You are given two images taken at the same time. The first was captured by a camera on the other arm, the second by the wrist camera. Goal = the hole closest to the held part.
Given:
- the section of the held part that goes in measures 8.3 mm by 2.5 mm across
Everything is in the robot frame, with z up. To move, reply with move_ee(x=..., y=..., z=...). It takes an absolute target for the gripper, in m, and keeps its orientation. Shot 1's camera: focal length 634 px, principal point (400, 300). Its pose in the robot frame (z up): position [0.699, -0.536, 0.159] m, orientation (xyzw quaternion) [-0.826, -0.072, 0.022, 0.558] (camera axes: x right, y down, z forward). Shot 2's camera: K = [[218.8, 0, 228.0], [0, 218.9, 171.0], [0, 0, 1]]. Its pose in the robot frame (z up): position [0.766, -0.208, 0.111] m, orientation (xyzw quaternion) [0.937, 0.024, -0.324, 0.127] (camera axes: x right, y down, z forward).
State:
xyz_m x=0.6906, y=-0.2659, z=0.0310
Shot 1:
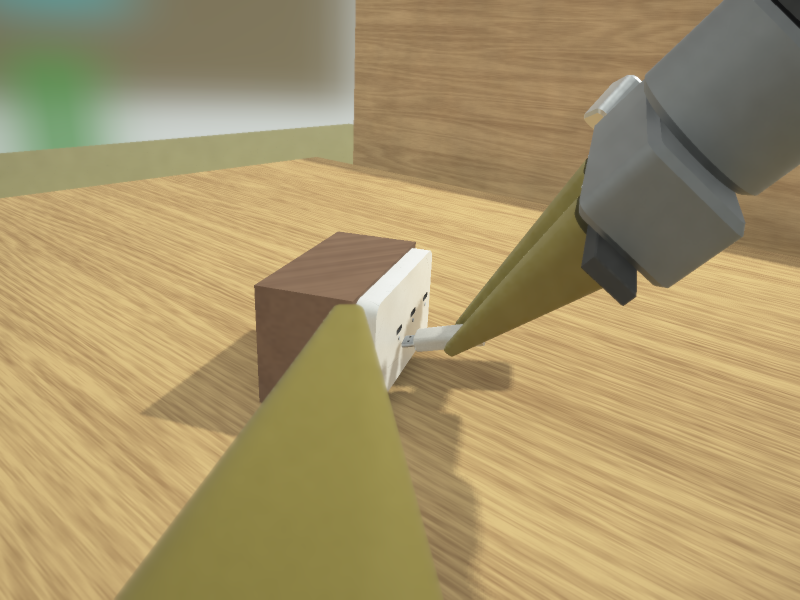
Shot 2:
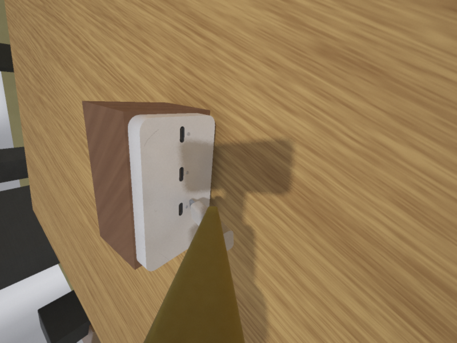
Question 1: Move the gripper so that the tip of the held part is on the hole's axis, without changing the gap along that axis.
move_ee(x=0.6903, y=-0.2675, z=0.0377)
